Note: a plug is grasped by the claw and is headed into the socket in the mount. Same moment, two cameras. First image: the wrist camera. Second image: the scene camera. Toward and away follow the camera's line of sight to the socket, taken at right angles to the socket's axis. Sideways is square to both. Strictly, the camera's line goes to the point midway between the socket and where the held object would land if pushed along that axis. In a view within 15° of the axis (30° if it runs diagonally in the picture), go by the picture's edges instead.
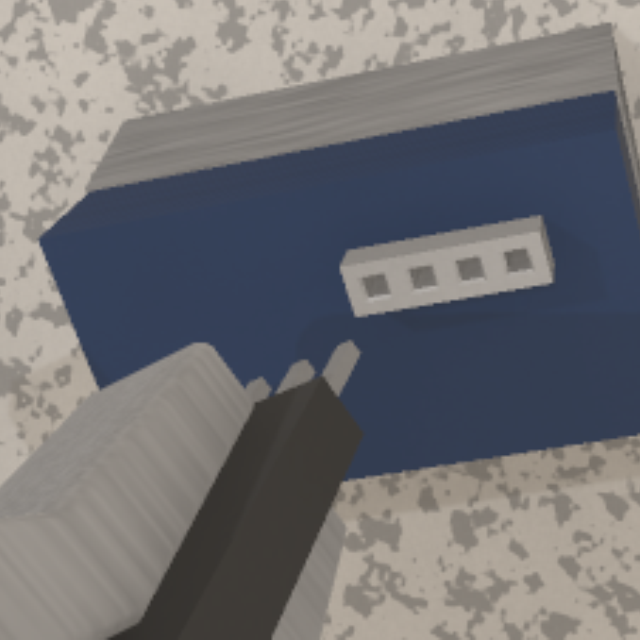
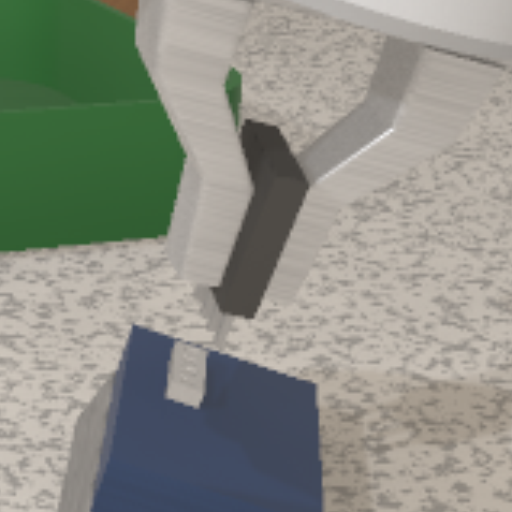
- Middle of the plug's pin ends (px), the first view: x=282, y=377
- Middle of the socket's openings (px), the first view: x=445, y=275
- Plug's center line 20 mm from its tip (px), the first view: x=157, y=583
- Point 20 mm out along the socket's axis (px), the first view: x=405, y=416
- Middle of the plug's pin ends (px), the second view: x=207, y=321
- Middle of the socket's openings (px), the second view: x=189, y=365
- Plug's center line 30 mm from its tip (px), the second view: x=269, y=168
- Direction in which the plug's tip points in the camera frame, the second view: [-0.31, 0.82, 0.48]
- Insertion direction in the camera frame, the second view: [-0.30, 0.88, 0.38]
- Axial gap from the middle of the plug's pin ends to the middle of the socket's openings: 13.4 mm
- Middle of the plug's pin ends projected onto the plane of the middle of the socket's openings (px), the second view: x=182, y=390
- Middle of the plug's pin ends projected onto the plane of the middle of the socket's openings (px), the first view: x=325, y=288

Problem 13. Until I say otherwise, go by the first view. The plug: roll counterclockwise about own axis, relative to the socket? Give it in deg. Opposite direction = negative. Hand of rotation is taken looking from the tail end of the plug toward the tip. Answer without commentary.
17

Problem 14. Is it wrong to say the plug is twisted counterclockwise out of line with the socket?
No

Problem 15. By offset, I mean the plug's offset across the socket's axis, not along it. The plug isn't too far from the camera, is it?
Yes, it is.

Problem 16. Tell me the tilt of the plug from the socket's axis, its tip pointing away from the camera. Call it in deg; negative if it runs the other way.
-5

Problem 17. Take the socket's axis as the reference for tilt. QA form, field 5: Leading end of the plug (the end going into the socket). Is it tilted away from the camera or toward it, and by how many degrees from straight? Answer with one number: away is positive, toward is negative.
-5°

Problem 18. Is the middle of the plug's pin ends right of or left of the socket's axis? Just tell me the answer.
Left

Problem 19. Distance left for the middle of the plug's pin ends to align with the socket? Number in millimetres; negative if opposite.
-11.1
